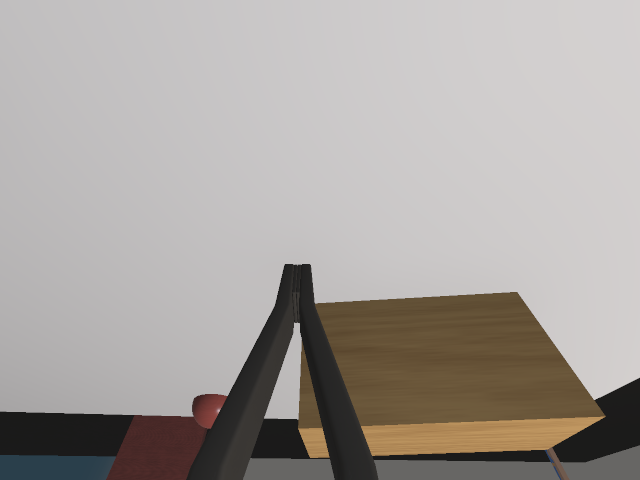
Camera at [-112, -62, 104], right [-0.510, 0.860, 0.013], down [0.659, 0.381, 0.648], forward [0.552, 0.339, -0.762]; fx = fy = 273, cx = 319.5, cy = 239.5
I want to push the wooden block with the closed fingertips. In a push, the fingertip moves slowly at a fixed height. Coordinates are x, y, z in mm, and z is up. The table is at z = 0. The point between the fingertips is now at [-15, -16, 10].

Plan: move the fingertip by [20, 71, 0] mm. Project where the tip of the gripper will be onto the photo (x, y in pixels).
[381, 334]

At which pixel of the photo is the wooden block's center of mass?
[417, 372]

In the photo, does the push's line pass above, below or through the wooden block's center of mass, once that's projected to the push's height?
Below it

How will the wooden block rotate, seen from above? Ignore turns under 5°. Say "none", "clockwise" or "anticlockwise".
anticlockwise

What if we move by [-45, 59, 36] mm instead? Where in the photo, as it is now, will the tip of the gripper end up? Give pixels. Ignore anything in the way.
[479, 334]

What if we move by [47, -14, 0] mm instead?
[241, 318]

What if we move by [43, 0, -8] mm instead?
[266, 310]

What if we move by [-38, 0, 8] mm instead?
[340, 242]
